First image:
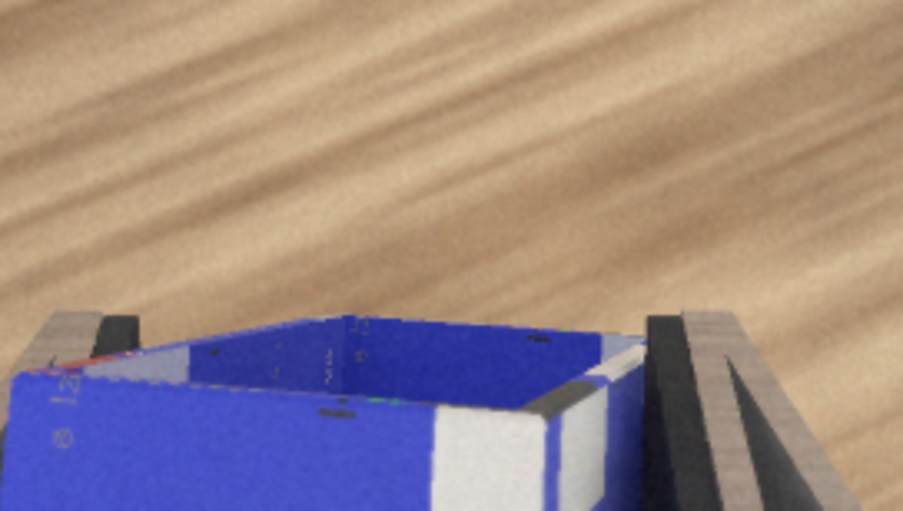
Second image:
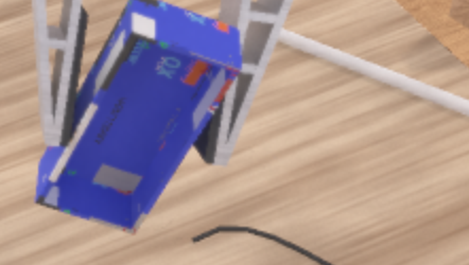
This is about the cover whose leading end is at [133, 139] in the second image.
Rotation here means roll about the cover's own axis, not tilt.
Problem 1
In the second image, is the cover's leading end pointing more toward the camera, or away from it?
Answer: toward
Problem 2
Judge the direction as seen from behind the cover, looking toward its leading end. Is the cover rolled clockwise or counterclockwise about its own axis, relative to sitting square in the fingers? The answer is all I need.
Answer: counterclockwise
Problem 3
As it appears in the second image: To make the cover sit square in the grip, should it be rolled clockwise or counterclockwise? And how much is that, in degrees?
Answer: counterclockwise, 12°
